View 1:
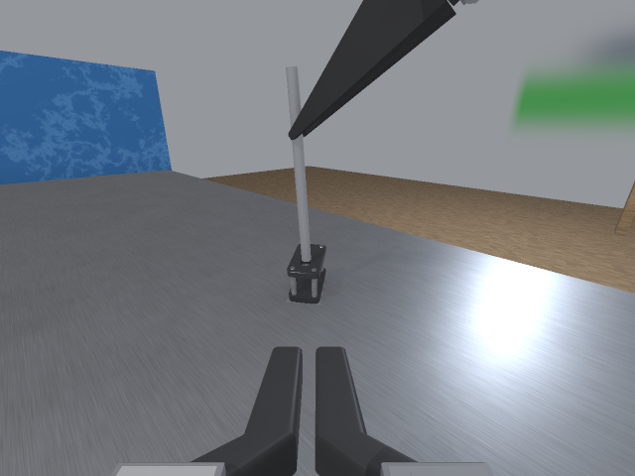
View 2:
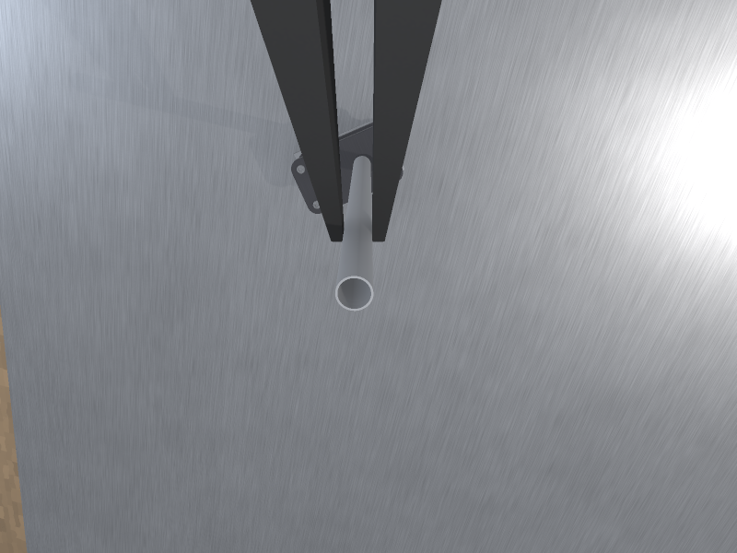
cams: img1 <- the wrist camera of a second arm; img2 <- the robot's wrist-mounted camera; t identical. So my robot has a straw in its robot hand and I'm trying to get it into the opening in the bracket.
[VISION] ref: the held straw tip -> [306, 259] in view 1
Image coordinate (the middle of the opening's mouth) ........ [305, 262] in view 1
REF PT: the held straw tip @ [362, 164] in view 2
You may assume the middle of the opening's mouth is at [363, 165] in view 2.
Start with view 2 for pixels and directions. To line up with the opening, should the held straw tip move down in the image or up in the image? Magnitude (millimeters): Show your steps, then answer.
Leading end at [362, 164], opening at [363, 165]
Gap along the axis ≈ 3.0 mm
Pushed straight in, it lands at [362, 163]
Its miss has a component of 1.3 px up in the image
Scale that way ≈ 1.9 px/mm
Offset = 1.3 / 1.9 = 0.7 mm
Answer: 0.7 mm down
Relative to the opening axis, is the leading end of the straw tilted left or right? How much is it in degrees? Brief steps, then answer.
Leading end at [362, 164]
50 mm back along its center line: [360, 186]
If it were straight, that would be at [360, 181]
The difference has a component of 0.2 px right
At about 2.29 px/mm, that's 0.2 / 2.29 = 0.1 mm
Its tail end leans asin(0.1 / 50) = 0° that way
Answer: 0°
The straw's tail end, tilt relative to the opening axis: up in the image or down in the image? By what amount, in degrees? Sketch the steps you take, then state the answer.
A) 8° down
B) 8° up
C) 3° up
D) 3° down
Leading end at [362, 164]
50 mm back along its center line: [360, 186]
If it were straight, that would be at [360, 181]
The difference has a component of 5.1 px down in the image
At about 2.29 px/mm, that's 5.1 / 2.29 = 2.2 mm
Its tail end leans asin(2.2 / 50) = 3° that way, so its leading end points up in the image
Answer: D
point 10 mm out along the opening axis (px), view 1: [305, 253]
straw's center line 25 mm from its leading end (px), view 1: [304, 236]
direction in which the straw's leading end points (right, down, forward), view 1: [0.05, 0.89, 0.45]
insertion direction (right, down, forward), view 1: [0.01, 0.88, 0.47]
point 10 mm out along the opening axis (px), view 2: [363, 167]
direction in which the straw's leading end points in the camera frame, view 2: [0.00, -0.39, 0.92]
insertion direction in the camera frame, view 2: [0.00, -0.35, 0.94]
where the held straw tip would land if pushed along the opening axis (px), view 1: [306, 262]
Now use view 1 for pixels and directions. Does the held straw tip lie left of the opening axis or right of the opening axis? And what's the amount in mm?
1.1 mm right
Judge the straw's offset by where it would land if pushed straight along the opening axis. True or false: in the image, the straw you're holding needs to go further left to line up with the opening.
True
